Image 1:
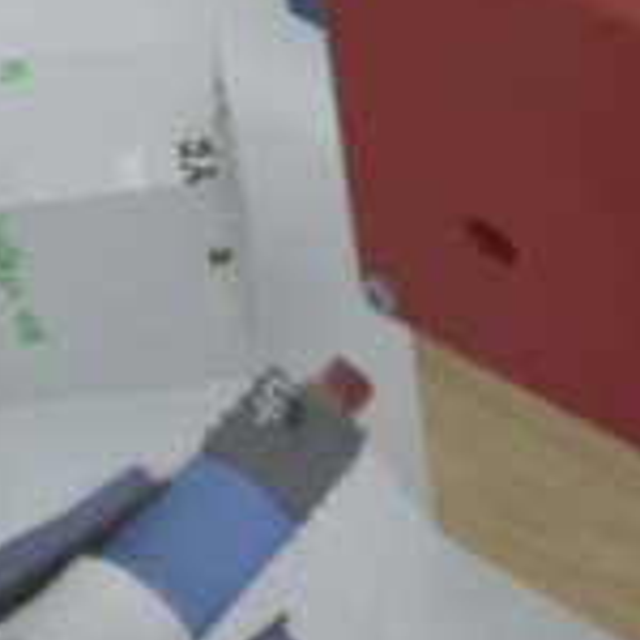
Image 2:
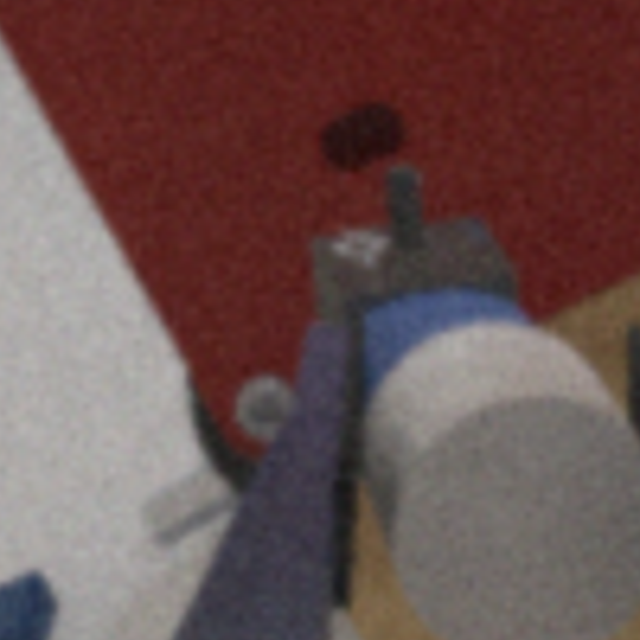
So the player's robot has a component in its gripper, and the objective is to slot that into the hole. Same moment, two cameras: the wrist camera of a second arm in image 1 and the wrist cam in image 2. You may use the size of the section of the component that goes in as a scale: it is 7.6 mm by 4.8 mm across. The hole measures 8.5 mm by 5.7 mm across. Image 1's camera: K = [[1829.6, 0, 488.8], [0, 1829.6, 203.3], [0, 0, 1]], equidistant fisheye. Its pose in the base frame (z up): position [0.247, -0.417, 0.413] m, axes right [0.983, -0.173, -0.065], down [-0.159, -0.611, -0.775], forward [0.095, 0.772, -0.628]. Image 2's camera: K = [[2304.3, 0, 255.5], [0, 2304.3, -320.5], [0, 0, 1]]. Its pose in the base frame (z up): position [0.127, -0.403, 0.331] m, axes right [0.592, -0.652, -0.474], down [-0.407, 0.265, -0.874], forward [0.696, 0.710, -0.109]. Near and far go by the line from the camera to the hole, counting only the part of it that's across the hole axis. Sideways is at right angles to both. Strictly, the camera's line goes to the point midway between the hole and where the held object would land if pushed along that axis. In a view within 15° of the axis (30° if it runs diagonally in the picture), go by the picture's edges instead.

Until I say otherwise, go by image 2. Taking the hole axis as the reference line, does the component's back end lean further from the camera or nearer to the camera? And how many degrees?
4° nearer
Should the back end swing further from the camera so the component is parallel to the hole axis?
Yes
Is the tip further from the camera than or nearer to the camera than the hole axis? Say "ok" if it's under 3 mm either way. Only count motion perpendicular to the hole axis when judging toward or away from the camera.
ok
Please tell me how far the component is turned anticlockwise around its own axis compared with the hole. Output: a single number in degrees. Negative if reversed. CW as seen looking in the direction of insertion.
-22
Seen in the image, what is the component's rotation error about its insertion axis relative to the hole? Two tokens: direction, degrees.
clockwise 22
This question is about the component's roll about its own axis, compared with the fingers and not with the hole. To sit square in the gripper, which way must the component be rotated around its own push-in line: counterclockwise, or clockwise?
It must be rotated clockwise, by 7 degrees.
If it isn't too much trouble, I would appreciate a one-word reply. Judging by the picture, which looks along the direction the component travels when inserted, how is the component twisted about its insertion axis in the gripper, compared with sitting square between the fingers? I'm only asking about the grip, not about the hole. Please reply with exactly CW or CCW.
CCW
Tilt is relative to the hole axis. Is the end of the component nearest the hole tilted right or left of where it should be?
left
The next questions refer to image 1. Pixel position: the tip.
[349, 376]
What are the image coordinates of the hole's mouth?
[488, 242]
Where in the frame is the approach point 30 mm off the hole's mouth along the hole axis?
[324, 378]
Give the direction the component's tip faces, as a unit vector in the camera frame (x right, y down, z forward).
[0.51, -0.56, 0.65]
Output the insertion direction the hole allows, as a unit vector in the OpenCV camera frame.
[0.64, -0.52, 0.57]
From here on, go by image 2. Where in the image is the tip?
[387, 252]
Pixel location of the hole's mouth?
[362, 139]
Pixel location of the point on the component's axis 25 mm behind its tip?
[442, 358]
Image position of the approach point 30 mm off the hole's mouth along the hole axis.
[367, 262]
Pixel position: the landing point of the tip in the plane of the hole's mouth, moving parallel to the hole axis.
[379, 140]
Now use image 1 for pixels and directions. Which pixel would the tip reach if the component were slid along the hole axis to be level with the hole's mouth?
[497, 252]
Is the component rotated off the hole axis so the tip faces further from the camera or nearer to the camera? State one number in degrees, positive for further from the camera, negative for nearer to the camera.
6
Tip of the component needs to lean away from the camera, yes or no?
No
